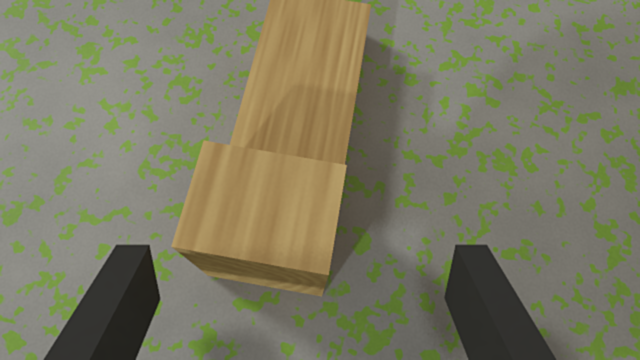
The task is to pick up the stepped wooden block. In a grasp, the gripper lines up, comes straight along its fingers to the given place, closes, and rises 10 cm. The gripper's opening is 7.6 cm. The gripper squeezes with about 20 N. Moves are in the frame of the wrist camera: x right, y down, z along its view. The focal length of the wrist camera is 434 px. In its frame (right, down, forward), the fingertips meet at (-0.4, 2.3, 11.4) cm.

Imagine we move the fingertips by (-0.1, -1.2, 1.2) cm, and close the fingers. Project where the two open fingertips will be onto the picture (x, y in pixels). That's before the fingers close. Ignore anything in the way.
(169, 219) and (432, 220)

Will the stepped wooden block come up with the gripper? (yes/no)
yes

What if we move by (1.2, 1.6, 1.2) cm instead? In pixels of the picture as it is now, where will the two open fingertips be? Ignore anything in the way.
(216, 314) and (477, 313)

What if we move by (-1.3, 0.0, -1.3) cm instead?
(78, 280) and (408, 279)
